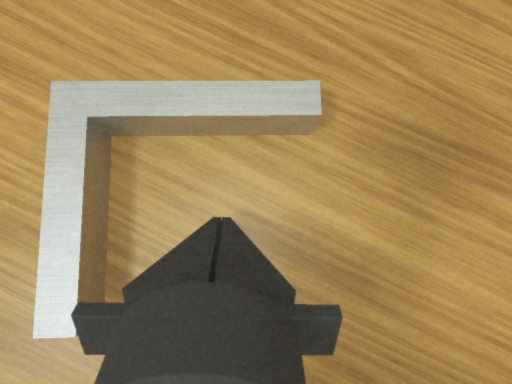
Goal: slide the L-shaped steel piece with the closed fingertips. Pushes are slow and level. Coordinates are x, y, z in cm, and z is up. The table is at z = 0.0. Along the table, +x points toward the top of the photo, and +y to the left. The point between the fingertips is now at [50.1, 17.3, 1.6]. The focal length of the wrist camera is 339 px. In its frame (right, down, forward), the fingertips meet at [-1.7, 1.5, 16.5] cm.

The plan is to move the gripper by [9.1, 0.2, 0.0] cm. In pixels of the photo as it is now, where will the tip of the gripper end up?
[220, 49]

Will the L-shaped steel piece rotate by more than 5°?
Yes.
